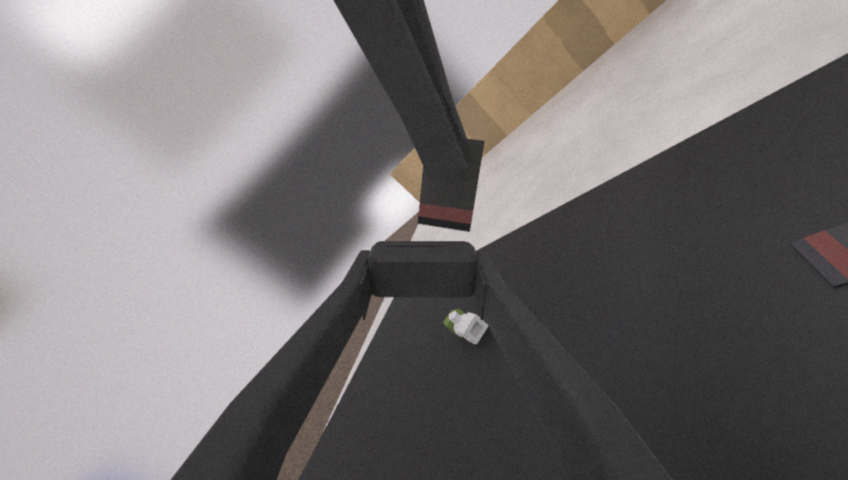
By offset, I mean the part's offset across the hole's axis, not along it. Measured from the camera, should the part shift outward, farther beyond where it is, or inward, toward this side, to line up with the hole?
Inward
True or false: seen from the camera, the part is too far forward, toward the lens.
False
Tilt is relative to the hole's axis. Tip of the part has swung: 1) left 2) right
1
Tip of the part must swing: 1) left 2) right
2
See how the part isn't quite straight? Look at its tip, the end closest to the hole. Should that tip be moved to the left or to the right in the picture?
Right
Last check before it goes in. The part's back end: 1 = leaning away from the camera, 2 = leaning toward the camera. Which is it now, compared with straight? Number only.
1
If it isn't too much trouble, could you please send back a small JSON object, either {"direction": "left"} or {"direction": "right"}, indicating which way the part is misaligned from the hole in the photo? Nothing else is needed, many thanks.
{"direction": "right"}
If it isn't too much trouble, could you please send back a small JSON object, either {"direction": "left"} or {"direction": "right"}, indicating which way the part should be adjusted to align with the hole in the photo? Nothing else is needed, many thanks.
{"direction": "left"}
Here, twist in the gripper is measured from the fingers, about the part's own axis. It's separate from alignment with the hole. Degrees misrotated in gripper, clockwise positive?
-14°
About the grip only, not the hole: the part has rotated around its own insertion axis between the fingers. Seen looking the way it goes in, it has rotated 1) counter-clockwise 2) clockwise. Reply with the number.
1
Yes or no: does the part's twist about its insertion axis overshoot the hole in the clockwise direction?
Yes
